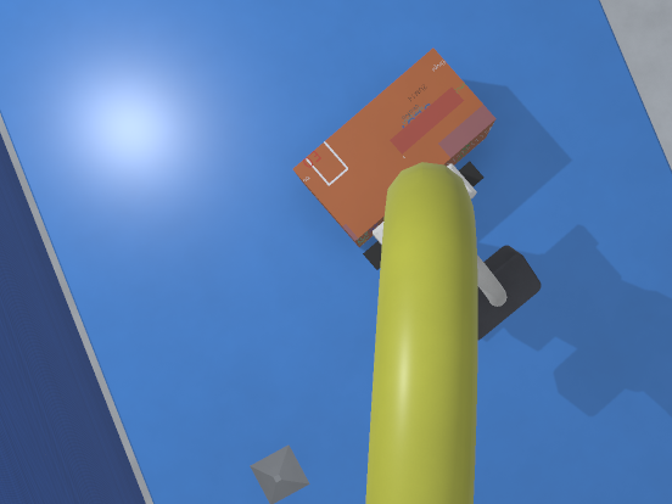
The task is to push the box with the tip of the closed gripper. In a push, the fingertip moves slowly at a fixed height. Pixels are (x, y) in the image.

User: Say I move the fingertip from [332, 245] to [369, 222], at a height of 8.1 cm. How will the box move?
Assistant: It slides, and turns counterclockwise by about 10° (seen from above).
